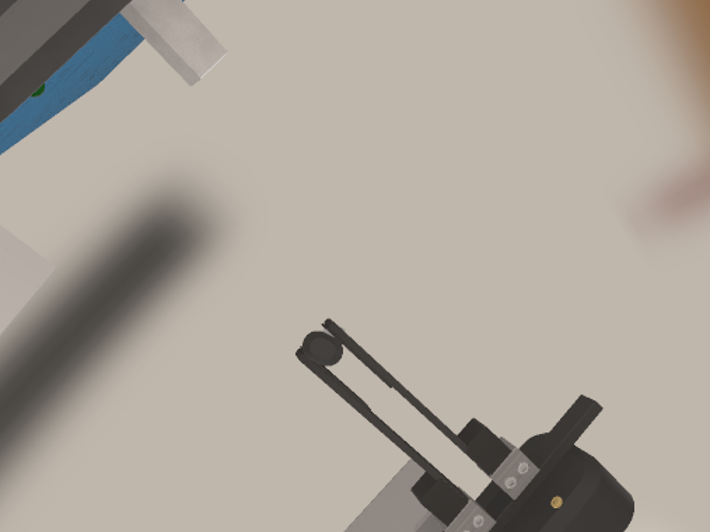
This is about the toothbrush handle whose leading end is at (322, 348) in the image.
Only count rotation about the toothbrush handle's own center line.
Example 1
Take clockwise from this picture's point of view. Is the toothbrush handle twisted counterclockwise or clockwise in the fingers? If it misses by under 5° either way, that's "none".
Counterclockwise
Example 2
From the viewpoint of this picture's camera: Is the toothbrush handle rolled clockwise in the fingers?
No
